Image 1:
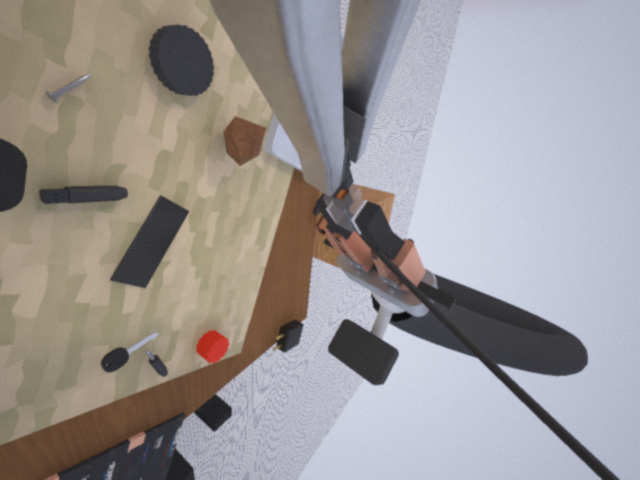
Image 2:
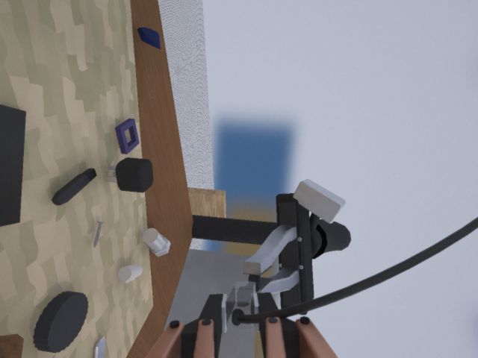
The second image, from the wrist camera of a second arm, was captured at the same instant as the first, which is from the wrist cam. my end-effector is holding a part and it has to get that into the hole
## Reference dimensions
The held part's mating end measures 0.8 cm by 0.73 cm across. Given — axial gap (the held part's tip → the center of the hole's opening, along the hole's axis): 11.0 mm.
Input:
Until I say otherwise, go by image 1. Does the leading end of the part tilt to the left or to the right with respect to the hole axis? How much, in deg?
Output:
Can't tell exactly from this view: somewhere between 16° left and 12° right. I'd look again from closer, or from another side.
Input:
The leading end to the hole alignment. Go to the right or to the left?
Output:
left
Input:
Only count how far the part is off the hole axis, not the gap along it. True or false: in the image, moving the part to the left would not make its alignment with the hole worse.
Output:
True
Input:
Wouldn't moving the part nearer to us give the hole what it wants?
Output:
No
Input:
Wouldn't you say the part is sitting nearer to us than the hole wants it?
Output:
Yes
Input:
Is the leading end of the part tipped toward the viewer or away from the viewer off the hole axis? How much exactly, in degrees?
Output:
Hard to tell from this view: probably between 28° toward and 1° away. A closer look or another angle would help.
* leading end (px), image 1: (344, 183)
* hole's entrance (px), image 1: (340, 192)
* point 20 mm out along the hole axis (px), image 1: (332, 170)
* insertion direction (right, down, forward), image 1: [0.26, 0.38, 0.89]
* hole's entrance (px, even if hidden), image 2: (245, 292)
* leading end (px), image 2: (253, 287)
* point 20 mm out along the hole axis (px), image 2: (248, 282)
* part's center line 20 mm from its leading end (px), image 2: (254, 279)
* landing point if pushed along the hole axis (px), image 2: (252, 293)
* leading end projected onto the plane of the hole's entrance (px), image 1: (348, 195)
